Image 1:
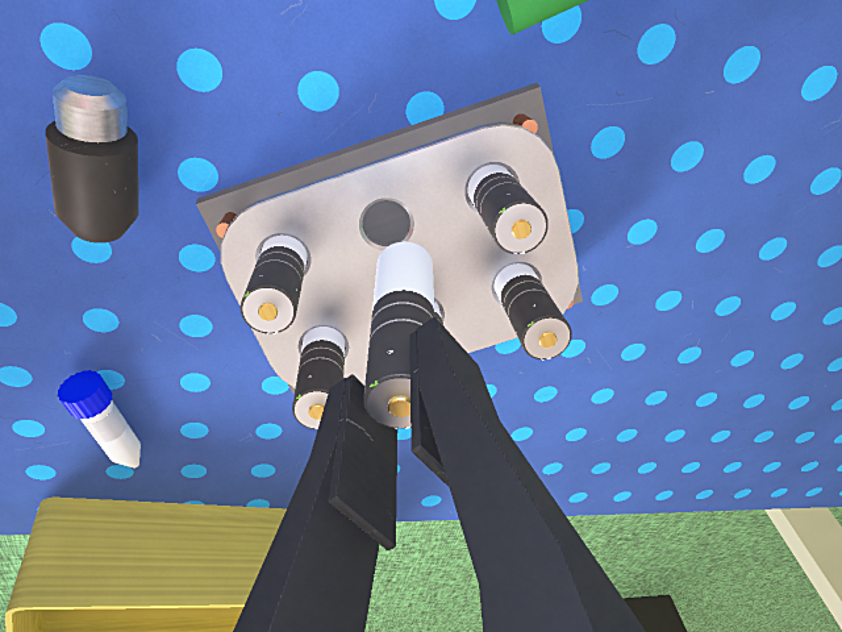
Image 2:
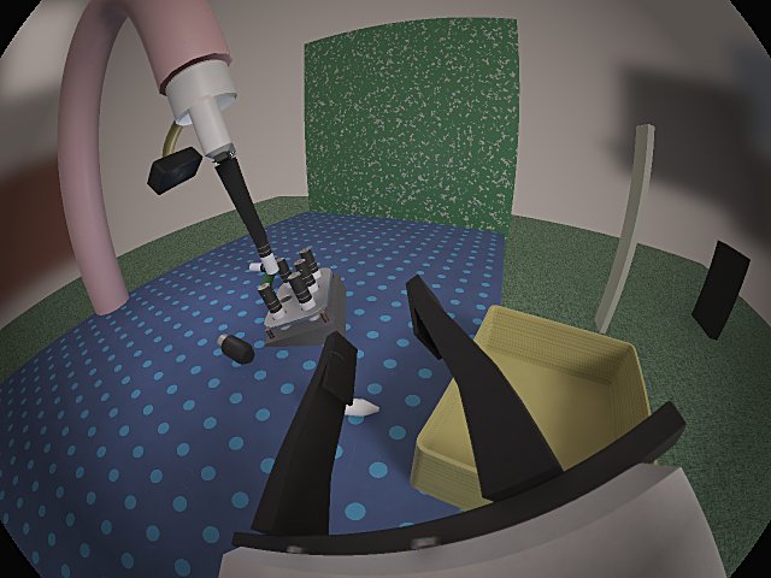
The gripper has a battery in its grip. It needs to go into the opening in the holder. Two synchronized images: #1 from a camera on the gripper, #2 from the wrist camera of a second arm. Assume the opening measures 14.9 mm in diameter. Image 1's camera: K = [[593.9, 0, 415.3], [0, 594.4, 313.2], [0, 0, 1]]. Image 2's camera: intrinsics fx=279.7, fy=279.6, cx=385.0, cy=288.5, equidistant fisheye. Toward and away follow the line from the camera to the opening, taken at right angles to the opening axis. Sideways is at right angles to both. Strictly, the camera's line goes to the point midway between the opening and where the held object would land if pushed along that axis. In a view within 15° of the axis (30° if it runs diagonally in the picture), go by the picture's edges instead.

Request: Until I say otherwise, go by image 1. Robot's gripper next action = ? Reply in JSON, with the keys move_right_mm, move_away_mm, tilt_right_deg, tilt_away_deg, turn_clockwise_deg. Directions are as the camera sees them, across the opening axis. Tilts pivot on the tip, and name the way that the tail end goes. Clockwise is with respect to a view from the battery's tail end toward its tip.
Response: {"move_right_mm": -3.3, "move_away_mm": 0.4, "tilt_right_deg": 6, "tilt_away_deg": -8, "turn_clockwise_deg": 0}
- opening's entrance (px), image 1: [386, 224]
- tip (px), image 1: [404, 265]
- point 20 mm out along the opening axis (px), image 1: [389, 248]
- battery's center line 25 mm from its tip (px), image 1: [403, 324]
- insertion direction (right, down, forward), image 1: [-0.09, -0.46, 0.88]
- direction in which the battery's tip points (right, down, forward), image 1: [0.00, -0.59, 0.81]
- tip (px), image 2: [273, 271]
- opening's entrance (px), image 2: [285, 298]
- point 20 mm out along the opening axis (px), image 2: [278, 283]
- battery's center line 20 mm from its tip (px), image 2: [266, 255]
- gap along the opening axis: 34.5 mm
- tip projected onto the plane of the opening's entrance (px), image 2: [286, 297]
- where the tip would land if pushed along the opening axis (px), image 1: [397, 222]
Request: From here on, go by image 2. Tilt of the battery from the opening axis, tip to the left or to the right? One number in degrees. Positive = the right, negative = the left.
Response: -3
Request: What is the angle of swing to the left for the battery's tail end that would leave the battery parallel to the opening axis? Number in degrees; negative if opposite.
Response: 3
